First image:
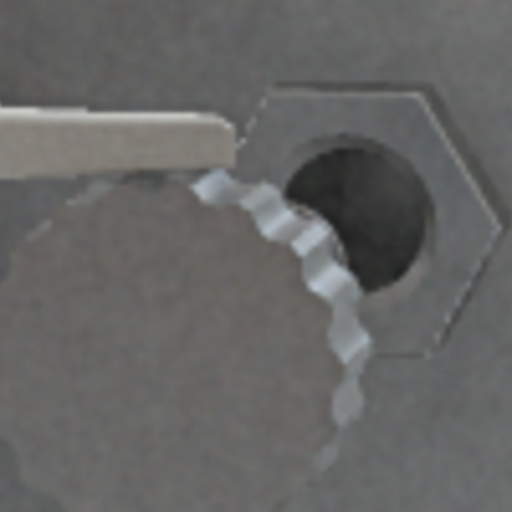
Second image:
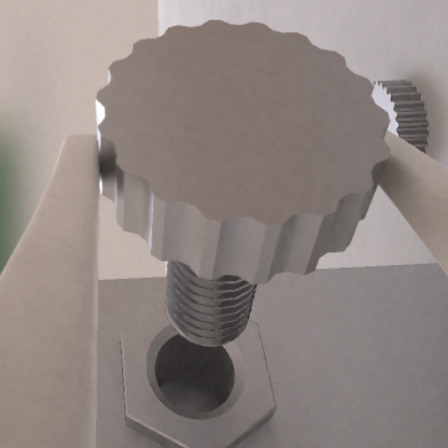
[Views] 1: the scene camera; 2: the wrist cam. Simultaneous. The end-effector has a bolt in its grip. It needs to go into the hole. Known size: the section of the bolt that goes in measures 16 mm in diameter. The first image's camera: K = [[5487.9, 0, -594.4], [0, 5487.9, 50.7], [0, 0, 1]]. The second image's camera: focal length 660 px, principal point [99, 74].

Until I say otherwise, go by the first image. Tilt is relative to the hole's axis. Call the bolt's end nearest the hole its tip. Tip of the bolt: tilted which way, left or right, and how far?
2.9° to the left
